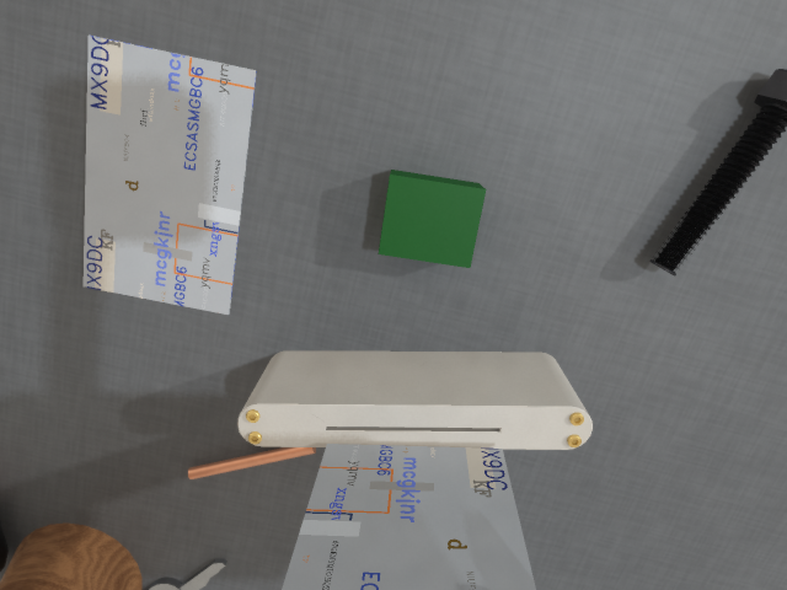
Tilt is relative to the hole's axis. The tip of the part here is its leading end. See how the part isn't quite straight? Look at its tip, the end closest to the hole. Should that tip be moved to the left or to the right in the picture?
Left

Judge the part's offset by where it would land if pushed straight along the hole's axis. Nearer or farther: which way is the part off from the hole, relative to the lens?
Farther

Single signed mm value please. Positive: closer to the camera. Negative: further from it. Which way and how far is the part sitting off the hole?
-4
